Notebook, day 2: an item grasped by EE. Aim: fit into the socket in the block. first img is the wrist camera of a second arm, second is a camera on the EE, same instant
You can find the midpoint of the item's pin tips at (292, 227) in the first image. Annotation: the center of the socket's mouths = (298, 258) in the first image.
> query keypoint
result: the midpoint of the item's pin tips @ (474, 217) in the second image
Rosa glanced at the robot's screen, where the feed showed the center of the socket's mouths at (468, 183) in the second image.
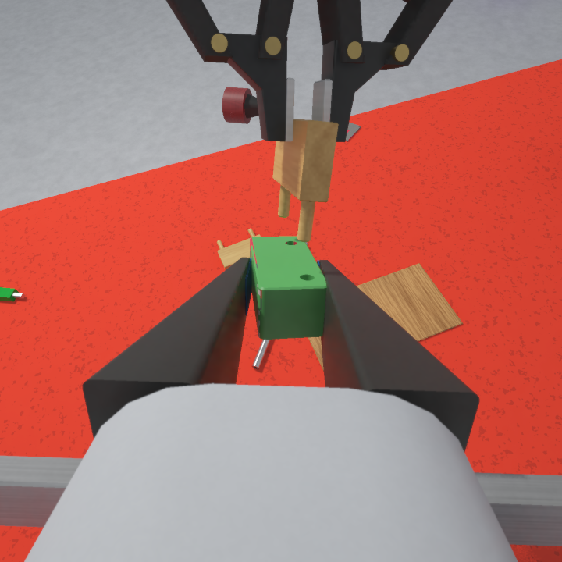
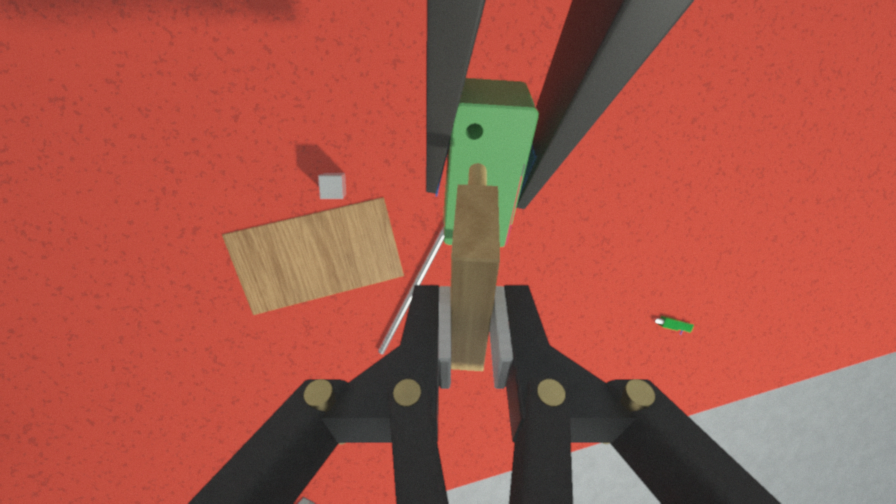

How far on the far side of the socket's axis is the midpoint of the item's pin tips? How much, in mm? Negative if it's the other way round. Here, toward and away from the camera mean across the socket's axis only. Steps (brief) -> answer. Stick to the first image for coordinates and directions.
The first image: leading end at (292, 227), socket at (298, 258)
The second image: leading end at (474, 217), socket at (468, 183)
Let g be the gap along the axis, d the offset away from the first image's camera, and s the offset to the right in the first image
s ≈ -2.6 mm
In the first image it looks 11.1 mm out along the axis: 0.93 g + 0.36 d = 11.1
In the second image it looks 9.9 mm out along the axis: 0.57 g + 0.78 d - 0.27 s = 9.9
Solving: g = 10.3 mm, d = 4.3 mm
Answer: +4.3
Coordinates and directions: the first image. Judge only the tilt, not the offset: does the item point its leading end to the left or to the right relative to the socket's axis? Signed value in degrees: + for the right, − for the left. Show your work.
Leading end at (292, 227)
30 mm back along its center line: (301, 140)
If it were straight, that would be at (295, 140)
The difference has a component of 5.7 px to the right
At about 3.0 px/mm, that's 5.7 / 3.0 = 1.9 mm
Its back end leans asin(1.9 / 30) = 4° that way, so its leading end points to the left
Answer: -4
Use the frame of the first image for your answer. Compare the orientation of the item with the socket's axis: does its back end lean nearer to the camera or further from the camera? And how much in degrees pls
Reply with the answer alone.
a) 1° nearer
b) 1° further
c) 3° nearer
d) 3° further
d
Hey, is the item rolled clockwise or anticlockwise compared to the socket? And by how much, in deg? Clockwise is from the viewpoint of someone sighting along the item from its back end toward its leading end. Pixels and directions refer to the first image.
Anticlockwise, 4°
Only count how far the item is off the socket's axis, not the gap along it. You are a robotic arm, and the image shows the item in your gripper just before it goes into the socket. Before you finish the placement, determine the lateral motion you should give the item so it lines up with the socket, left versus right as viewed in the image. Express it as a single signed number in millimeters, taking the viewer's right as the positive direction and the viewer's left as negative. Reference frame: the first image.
+2.6 mm
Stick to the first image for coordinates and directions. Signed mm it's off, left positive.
2.6 mm
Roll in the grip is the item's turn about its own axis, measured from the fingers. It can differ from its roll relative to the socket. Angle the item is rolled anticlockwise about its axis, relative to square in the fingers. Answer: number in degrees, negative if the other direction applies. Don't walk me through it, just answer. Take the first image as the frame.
0
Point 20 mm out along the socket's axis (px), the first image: (300, 204)
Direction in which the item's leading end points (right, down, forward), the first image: [-0.09, 0.93, 0.36]
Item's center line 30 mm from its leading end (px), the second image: (471, 302)
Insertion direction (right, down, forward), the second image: [0.00, -0.70, 0.71]
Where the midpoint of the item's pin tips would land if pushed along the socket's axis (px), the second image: (472, 196)
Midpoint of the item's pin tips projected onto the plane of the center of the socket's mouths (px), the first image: (291, 254)
